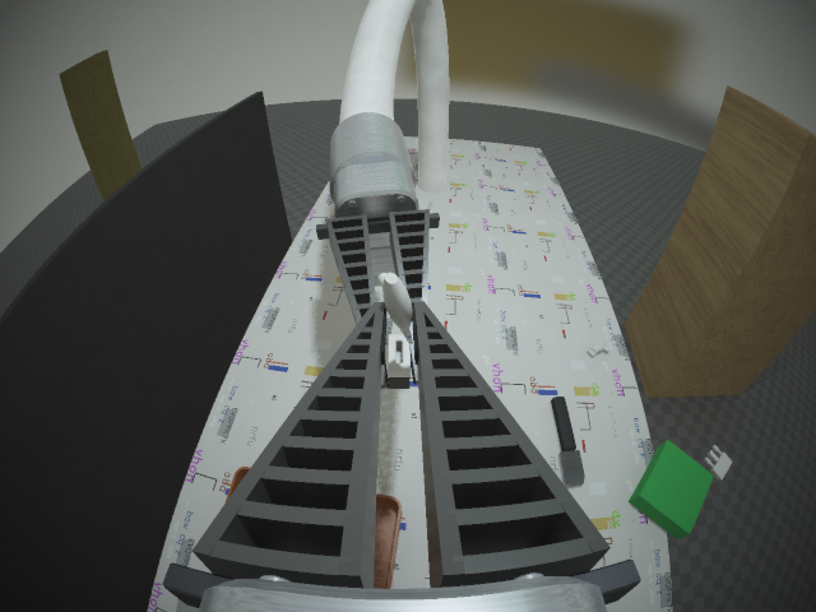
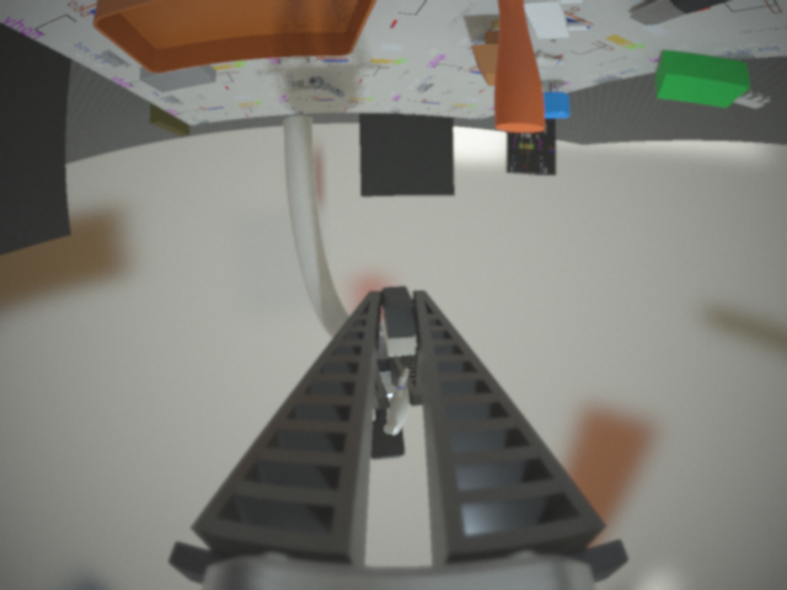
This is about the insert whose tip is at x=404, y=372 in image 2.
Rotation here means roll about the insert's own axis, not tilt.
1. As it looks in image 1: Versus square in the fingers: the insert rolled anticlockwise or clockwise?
anticlockwise
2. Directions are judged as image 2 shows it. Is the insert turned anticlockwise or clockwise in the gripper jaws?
clockwise
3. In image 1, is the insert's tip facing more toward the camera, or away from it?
away
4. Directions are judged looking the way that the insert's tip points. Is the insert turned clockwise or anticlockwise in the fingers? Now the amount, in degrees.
anticlockwise, 24°
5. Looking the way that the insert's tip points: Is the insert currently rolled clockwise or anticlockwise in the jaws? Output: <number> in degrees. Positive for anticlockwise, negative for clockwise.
24
